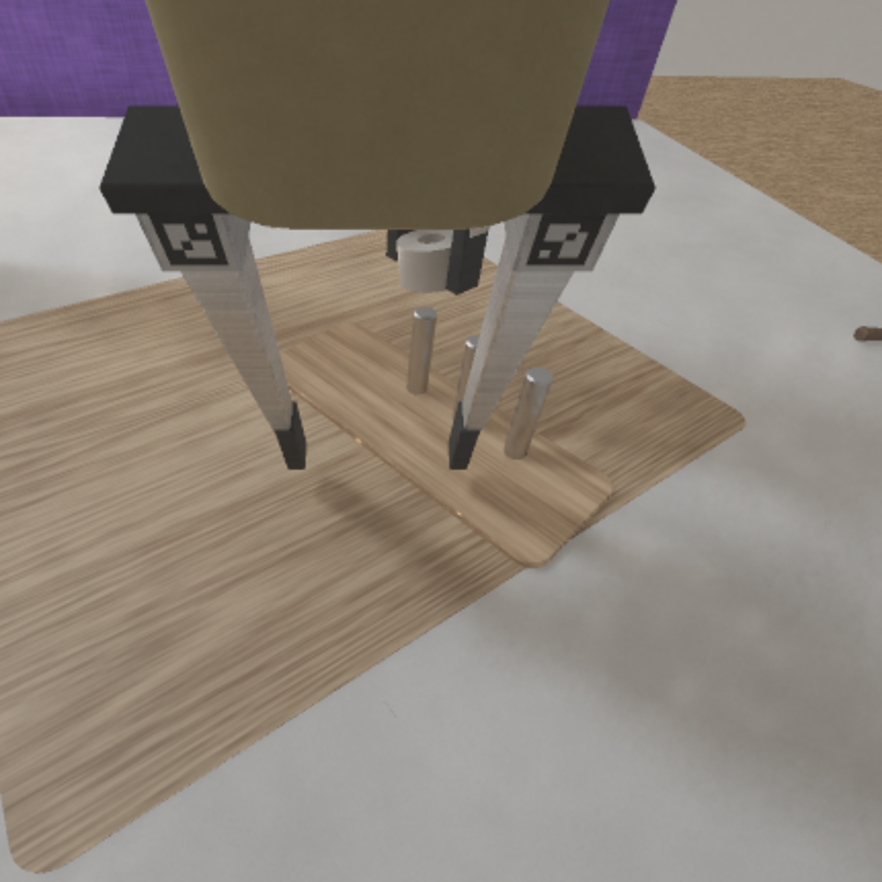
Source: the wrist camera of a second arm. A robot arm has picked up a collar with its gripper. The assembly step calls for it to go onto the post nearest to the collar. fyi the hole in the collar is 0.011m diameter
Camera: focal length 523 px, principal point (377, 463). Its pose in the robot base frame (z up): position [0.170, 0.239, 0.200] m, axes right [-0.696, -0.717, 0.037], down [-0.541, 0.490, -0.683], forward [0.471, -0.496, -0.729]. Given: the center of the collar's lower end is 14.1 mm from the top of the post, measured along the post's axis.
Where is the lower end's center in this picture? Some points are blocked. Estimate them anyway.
(432, 279)
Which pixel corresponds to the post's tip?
(425, 311)
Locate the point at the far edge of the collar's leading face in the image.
(434, 267)
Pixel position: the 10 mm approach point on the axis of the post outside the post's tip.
(428, 290)
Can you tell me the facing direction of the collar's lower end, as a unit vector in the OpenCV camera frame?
[0.11, 0.75, 0.65]
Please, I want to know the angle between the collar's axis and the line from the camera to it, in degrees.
68°
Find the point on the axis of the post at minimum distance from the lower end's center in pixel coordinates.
(429, 280)
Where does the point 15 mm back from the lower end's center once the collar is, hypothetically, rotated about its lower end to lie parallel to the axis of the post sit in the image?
(437, 243)
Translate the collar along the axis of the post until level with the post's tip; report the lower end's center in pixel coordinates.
(429, 310)
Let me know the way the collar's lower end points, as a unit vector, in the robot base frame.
[-0.18, -0.03, -0.98]
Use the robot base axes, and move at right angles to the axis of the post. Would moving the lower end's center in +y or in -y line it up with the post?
+y
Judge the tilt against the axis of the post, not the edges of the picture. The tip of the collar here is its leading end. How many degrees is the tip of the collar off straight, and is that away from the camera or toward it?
5°, toward the camera
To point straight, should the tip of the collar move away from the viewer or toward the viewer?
away
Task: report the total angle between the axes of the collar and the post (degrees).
11°
